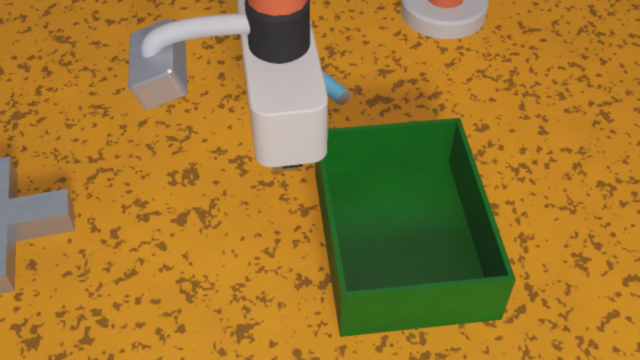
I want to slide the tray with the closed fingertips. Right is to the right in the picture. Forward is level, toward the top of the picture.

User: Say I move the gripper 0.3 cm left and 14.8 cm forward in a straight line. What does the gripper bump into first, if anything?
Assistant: Nothing
